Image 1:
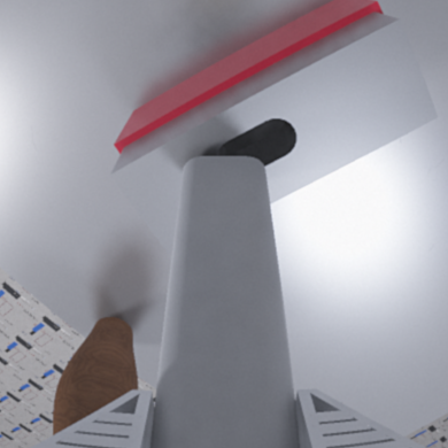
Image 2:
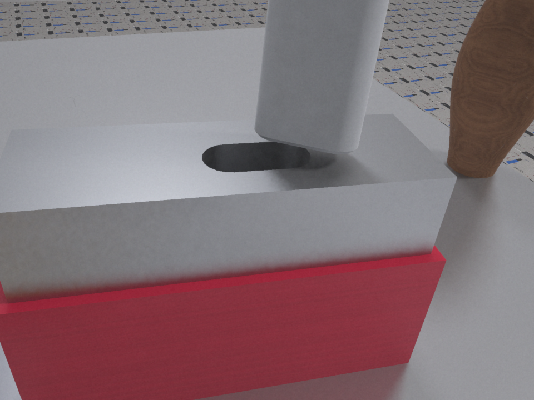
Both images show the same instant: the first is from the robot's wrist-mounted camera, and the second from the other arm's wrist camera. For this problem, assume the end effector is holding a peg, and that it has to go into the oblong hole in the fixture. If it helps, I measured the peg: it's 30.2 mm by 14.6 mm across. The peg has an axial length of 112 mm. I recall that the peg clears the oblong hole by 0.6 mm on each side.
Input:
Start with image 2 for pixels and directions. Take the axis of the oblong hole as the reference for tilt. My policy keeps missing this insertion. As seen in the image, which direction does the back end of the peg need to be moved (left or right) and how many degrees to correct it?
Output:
Left, 2 degrees
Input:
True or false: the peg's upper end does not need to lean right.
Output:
true
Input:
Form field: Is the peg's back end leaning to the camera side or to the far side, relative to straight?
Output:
The back end leans 8° to the far side.
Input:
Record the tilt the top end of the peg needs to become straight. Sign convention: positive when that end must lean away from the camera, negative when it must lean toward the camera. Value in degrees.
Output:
-8°
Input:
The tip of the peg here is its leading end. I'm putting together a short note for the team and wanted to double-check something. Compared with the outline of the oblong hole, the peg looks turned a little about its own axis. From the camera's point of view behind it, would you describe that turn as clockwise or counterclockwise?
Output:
Clockwise
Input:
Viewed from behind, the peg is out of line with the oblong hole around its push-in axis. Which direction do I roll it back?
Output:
Counterclockwise
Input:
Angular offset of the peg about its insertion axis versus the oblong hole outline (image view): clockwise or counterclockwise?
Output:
clockwise
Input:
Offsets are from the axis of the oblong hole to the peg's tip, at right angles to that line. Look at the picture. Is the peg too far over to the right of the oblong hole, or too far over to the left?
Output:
right
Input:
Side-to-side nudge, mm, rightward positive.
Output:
-13.2 mm
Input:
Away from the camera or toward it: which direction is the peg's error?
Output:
Away from the camera.
